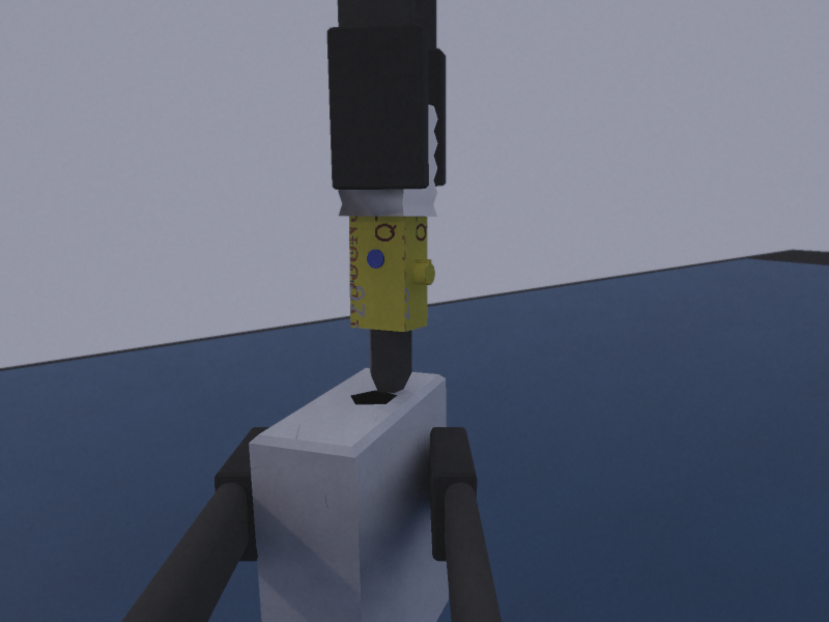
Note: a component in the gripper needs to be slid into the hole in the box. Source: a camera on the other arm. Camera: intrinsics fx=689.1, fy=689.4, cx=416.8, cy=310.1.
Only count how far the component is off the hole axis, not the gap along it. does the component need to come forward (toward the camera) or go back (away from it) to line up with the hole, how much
forward, 2.8 mm
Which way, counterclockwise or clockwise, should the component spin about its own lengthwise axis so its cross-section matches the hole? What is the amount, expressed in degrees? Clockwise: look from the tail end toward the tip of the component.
Counterclockwise, 8 degrees
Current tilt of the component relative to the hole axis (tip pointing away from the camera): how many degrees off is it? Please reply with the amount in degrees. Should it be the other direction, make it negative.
-4
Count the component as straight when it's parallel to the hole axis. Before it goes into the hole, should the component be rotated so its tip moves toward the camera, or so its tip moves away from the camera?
It should be rotated so its tip moves away from the camera.
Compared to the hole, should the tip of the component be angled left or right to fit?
Right.
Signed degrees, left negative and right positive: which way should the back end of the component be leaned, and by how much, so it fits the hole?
-2°
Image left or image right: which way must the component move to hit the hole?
Image left
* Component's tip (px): [389, 389]
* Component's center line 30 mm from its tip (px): [388, 230]
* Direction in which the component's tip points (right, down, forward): [0.00, 0.99, 0.12]
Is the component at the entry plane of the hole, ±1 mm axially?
Yes
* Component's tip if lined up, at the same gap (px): [372, 394]
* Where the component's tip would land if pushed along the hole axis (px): [389, 392]
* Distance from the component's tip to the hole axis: 4.2 mm
